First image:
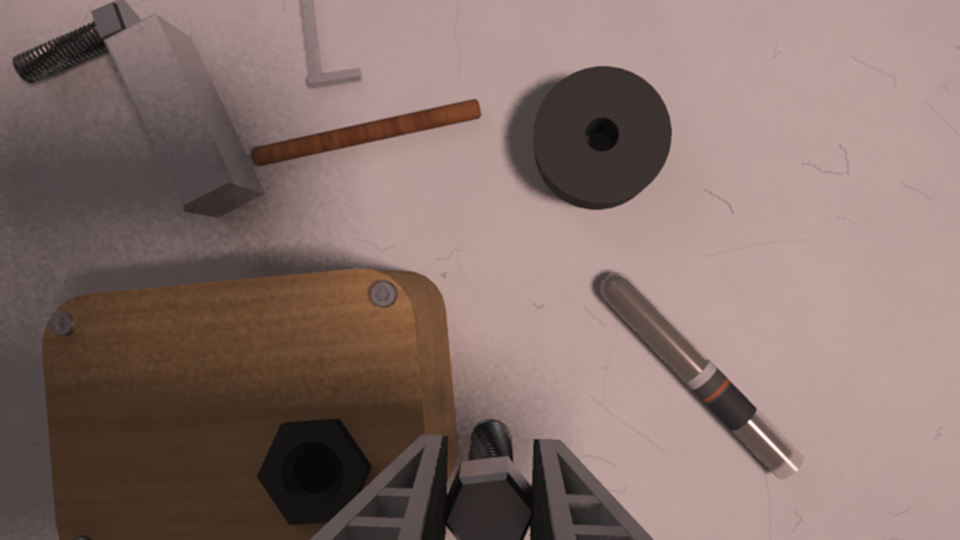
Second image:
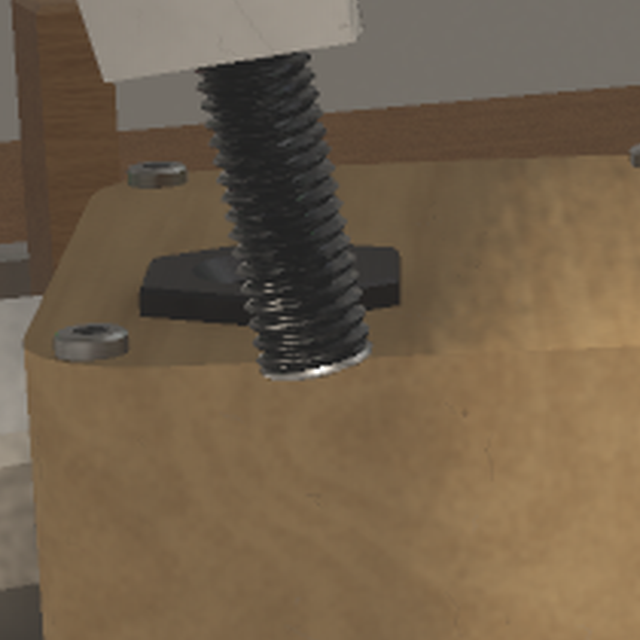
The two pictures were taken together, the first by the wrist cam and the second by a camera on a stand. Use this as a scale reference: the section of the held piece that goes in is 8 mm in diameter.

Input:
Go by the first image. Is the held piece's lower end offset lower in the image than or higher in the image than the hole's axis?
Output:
Higher
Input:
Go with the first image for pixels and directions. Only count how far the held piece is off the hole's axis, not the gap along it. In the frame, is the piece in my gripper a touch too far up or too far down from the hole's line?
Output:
up
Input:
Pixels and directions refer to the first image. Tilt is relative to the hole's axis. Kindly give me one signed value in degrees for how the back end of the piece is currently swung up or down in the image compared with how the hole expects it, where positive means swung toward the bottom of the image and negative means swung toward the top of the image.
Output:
+8°
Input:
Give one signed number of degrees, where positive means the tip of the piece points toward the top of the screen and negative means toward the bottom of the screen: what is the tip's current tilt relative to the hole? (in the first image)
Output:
8
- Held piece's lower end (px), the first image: x=491, y=437
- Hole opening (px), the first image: x=312, y=473
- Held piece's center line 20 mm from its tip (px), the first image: x=490, y=482
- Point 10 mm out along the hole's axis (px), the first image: x=295, y=487
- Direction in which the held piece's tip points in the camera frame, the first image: [0.03, -0.14, 0.99]
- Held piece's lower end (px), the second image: x=317, y=363
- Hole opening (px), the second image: x=271, y=266
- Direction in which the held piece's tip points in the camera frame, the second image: [0.17, 0.95, 0.27]
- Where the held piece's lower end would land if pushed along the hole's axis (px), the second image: x=317, y=373
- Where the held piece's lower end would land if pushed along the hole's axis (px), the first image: x=491, y=437
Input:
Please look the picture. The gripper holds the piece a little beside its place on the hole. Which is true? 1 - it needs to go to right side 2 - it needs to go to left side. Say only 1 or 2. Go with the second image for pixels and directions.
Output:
2
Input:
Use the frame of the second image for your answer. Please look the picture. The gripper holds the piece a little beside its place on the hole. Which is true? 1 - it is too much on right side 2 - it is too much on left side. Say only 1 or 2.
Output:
1
